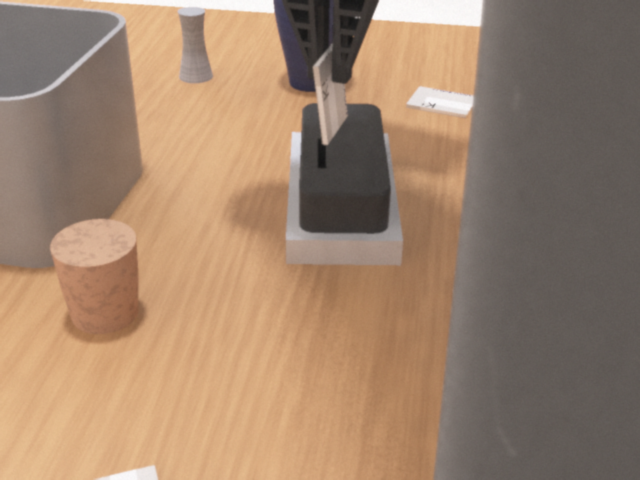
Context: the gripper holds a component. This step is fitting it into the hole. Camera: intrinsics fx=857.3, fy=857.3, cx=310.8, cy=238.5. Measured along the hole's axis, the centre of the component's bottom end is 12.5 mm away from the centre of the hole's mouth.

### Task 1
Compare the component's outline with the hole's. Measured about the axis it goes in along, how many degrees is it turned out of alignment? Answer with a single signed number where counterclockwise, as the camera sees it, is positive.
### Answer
-20 degrees

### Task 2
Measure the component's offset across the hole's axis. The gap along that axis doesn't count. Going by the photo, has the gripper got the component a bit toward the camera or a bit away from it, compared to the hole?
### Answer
A bit toward the camera, 4 mm.

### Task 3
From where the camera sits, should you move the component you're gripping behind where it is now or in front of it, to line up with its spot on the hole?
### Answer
Behind

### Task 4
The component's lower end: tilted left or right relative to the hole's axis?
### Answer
Right

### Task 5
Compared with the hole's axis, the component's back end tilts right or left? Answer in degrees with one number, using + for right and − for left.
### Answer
-7

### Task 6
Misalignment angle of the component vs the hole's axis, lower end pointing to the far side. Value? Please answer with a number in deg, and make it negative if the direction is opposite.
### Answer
1

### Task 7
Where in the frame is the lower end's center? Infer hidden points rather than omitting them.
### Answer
(335, 129)

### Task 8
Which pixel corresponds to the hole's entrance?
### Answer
(321, 153)

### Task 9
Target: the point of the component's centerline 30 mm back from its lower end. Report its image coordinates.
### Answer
(327, 57)

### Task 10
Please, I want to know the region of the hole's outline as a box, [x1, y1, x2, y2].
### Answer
[317, 138, 326, 168]

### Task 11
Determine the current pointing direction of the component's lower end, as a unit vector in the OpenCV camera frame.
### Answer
[0.12, 0.82, 0.56]

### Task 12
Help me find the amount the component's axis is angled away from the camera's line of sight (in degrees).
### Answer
63°

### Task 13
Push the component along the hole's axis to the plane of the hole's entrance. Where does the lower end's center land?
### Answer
(334, 158)

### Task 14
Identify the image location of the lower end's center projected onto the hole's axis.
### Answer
(322, 124)

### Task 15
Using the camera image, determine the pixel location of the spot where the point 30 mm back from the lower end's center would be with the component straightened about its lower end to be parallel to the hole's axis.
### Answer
(337, 57)

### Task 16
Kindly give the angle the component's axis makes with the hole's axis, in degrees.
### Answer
7°
